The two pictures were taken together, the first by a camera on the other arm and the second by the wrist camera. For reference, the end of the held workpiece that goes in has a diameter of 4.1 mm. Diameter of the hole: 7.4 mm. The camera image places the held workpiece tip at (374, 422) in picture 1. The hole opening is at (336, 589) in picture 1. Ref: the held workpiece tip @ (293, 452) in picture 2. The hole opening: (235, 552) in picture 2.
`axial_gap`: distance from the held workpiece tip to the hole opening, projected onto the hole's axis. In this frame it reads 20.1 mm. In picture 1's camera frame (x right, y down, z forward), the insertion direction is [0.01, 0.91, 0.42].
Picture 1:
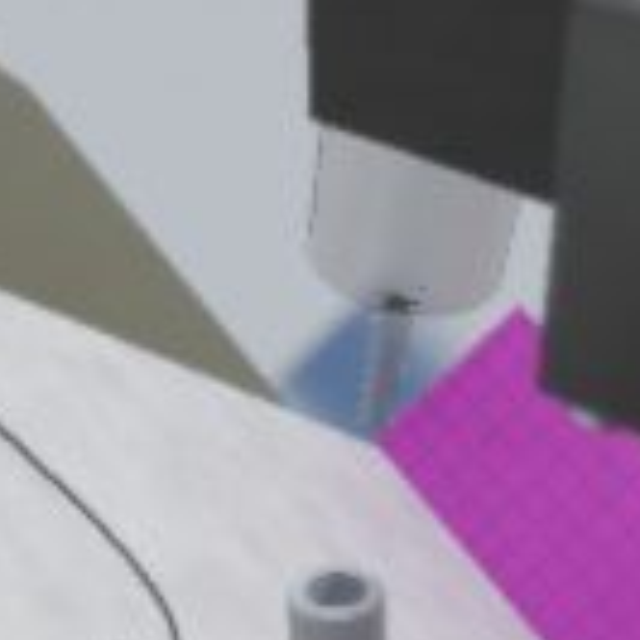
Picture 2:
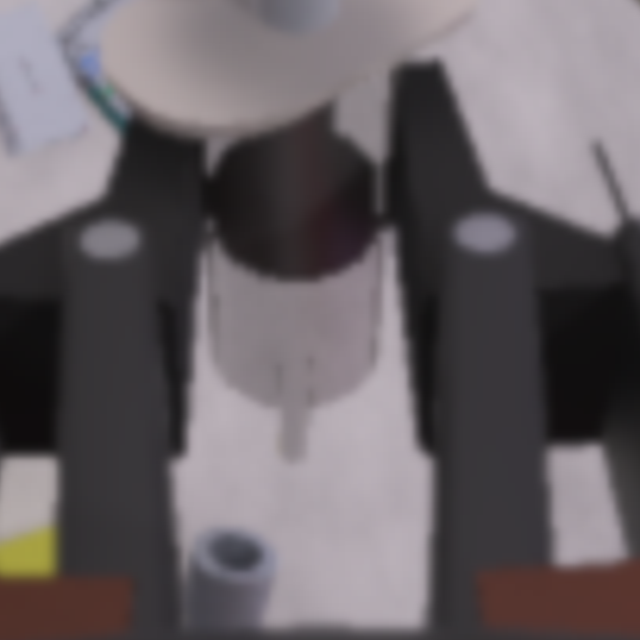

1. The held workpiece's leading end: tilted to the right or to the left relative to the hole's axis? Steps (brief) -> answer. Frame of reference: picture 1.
Leading end at (374, 422)
30 mm back along its center line: (419, 180)
If it were straight, that would be at (372, 142)
The difference has a component of 42.0 px to the right
At about 10.56 px/mm, that's 42.0 / 10.56 = 4.0 mm
Its back end leans asin(4.0 / 30) = 8° that way, so its leading end points to the left
Answer: left
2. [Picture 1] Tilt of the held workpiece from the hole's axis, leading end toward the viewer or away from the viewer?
away
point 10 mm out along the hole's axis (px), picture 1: (334, 512)
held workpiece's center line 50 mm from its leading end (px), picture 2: (295, 160)
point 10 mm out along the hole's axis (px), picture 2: (248, 496)
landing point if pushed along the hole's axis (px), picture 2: (265, 570)
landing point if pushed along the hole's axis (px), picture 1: (375, 582)
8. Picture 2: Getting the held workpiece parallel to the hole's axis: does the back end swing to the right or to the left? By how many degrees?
right, 8°
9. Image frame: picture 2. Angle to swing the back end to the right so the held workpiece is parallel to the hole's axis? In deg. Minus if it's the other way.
8
